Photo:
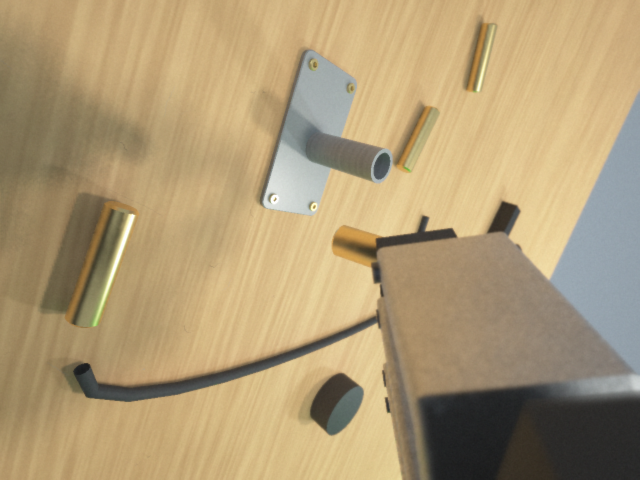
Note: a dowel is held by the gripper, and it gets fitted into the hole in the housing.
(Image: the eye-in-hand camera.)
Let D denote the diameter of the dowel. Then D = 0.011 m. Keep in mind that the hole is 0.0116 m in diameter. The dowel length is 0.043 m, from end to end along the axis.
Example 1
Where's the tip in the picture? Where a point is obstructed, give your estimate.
(338, 239)
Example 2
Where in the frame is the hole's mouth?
(382, 166)
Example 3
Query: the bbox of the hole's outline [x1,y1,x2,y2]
[373, 152, 390, 179]
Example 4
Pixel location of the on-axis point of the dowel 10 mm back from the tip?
(363, 247)
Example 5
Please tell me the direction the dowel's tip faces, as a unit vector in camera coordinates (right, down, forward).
[-0.84, -0.28, 0.47]
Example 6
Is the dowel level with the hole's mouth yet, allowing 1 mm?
No
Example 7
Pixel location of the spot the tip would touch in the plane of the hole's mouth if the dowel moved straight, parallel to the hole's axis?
(308, 225)
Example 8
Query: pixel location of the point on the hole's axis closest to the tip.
(412, 175)
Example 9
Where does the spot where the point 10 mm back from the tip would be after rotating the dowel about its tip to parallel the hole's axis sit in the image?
(360, 250)
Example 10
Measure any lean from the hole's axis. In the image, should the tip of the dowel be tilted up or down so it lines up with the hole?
up
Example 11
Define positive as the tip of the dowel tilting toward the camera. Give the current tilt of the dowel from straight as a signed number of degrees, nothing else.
11
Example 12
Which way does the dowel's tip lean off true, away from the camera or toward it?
Toward
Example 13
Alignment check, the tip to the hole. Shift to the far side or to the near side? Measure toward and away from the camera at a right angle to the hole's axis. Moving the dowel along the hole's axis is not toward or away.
Far side
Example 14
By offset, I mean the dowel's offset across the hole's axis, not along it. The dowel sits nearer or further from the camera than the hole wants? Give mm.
Nearer, 31.5 mm.
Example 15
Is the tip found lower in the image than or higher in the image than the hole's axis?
Lower
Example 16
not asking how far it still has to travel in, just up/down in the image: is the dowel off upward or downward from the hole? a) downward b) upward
a
